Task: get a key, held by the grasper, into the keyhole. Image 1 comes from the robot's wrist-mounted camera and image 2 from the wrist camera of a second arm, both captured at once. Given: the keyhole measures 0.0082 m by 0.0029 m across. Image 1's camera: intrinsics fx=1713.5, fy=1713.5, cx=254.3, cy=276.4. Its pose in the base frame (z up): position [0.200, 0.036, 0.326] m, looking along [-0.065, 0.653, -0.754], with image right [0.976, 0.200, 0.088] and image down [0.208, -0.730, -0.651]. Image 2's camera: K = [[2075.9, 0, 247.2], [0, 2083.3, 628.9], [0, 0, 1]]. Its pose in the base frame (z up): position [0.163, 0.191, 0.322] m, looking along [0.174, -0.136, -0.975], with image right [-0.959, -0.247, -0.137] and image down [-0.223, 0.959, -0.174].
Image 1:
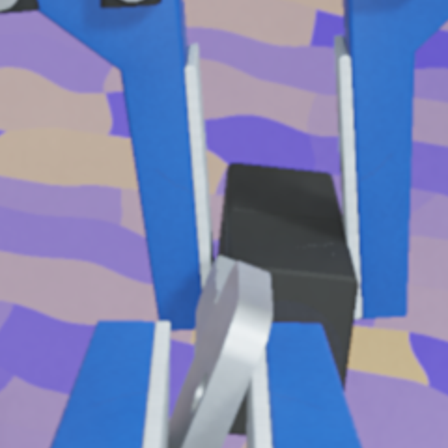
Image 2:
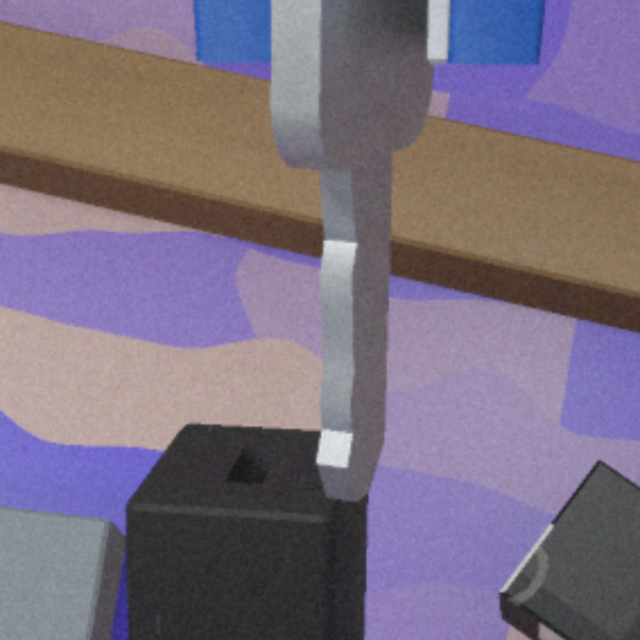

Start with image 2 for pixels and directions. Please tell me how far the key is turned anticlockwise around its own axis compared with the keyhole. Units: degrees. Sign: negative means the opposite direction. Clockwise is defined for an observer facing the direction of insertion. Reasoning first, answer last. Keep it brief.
Across its tip, its midline runs from [333, 492] to [362, 497]
Matched to the keyhole, that would run from [331, 494] to [363, 495]
So it's rolled about 15° clockwise
Final answer: -15
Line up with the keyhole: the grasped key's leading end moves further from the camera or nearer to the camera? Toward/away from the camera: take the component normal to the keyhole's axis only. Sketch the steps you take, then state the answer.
Image 2: tip at [347, 494], keyhole at [253, 466]
Image 1: tip at [218, 274], keyhole at [283, 357]
Let g be the gap along the axis, d the offset away from image 2's camera, and s the offset to the right in image 2
s ≈ 6.8 mm
In image 2 it looks -2.0 mm out along the axis: 0.95 g + 0.31 d - 0.01 s = -2.0
In image 1 it looks -9.8 mm out along the axis: 0.34 g + 0.94 d - 0.04 s = -9.8
Solving: g = 1.4 mm, d = -10.7 mm
Final answer: Further
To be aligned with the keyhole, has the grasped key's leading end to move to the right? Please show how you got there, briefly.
Tip at [347, 494], keyhole at [253, 466]
Gap along the axis ≈ 1.4 mm
Pushed straight in, it lands at [347, 514]
Its miss has a component of 94.7 px to the right
Scale that way ≈ 13.85 px/mm
Offset = 94.7 / 13.85 = 6.8 mm
Final answer: No
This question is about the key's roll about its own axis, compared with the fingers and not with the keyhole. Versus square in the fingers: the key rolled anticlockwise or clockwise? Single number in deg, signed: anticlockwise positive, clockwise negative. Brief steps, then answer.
Across its tip, its midline runs from [333, 492] to [362, 497]
Square in the fingers, that would run from [331, 494] to [363, 495]
So it's rolled about 20° clockwise
Final answer: -20
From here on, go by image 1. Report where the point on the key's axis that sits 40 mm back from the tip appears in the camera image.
[215, 404]
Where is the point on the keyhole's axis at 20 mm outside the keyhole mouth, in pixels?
[288, 422]
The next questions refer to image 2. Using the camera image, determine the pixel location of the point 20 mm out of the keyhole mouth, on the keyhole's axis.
[254, 196]
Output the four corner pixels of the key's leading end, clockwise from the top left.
[326, 497], [339, 488], [369, 492], [356, 502]
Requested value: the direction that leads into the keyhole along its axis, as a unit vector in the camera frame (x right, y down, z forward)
[0.00, 0.92, 0.38]
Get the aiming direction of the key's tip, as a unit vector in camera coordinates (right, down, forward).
[0.00, 0.92, 0.38]
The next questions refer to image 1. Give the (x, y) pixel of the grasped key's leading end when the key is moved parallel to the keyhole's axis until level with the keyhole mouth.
[218, 271]
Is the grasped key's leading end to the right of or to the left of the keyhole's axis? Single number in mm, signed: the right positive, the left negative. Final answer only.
-6.9
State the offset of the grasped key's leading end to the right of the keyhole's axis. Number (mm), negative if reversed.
-6.9
